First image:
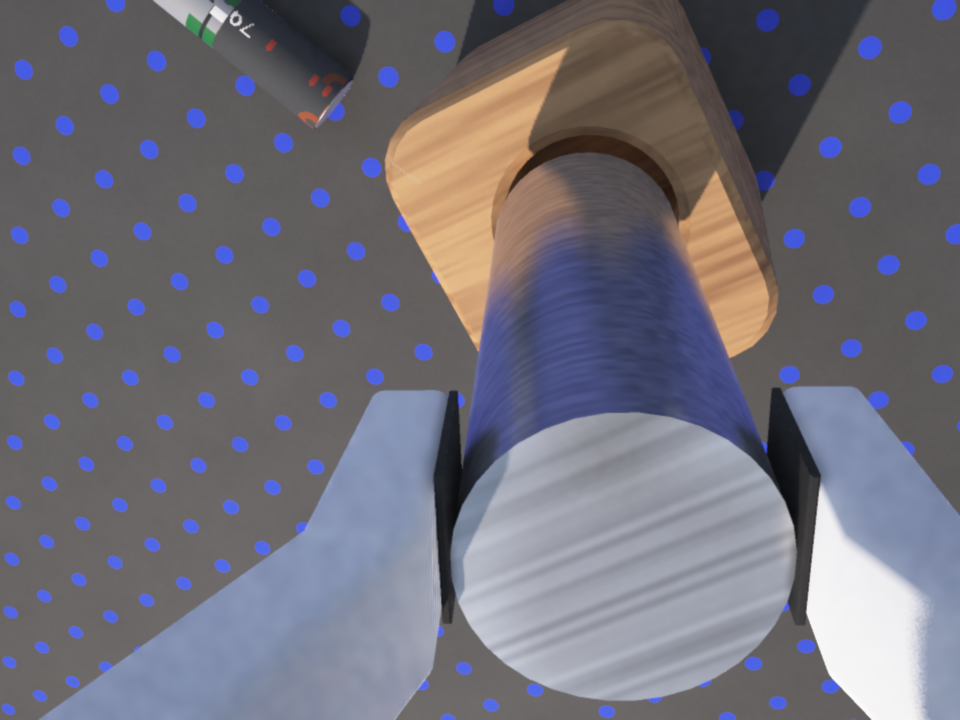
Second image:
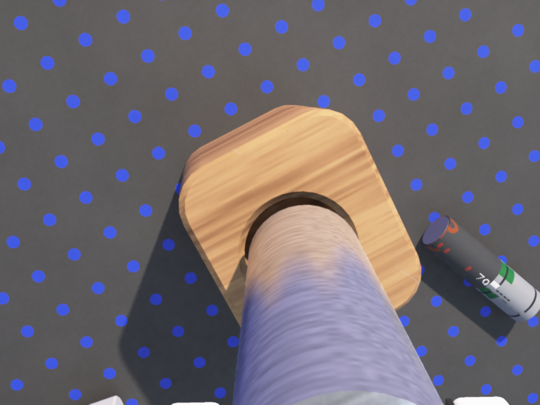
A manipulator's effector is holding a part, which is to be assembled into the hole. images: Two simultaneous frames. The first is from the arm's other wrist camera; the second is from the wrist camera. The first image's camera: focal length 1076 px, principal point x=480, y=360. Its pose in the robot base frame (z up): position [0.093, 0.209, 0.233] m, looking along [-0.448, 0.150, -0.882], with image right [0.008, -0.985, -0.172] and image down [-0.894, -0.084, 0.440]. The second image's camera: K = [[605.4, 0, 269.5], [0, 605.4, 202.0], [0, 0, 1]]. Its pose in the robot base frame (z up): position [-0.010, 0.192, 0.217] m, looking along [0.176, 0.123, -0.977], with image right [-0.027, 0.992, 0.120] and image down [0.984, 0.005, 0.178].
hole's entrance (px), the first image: x=589, y=225
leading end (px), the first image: x=585, y=242
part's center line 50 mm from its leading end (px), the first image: x=599, y=369
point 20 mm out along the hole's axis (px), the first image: x=578, y=268
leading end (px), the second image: x=304, y=260
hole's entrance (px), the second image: x=299, y=252
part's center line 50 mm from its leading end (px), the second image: x=320, y=347
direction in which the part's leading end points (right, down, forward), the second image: [0.00, -0.22, 0.98]
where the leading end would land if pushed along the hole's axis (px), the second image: x=299, y=251
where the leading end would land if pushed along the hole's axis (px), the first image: x=589, y=225
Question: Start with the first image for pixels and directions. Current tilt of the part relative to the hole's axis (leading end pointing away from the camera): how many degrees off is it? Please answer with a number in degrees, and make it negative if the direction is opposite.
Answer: 4
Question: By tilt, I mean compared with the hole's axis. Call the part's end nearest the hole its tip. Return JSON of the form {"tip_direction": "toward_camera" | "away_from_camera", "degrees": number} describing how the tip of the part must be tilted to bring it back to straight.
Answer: {"tip_direction": "toward_camera", "degrees": 4}
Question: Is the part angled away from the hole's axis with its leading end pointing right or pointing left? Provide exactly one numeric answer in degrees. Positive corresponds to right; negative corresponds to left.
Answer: -6
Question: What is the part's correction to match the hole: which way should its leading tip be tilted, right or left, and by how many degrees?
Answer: Right, 6 degrees
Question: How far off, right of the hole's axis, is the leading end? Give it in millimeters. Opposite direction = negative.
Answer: 0.0
